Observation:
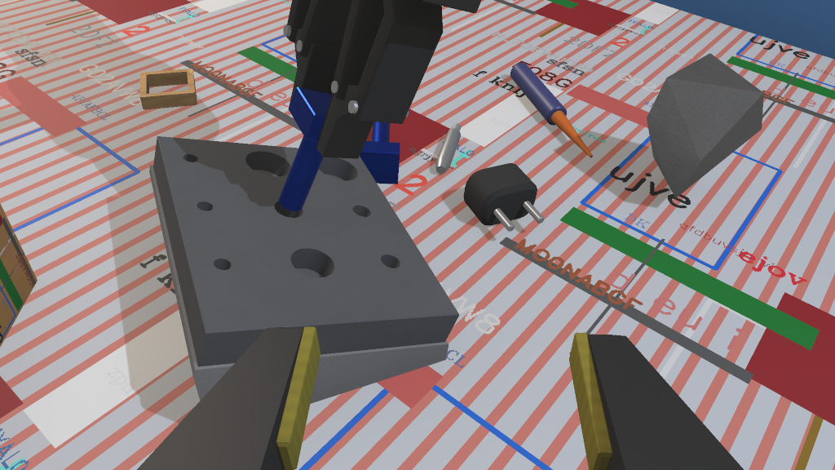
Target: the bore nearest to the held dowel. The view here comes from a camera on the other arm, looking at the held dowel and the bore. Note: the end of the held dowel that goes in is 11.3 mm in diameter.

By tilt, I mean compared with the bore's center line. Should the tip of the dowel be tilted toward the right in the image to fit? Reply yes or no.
yes
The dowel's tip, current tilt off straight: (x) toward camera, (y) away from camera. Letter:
x
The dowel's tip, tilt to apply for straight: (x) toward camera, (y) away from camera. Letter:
y
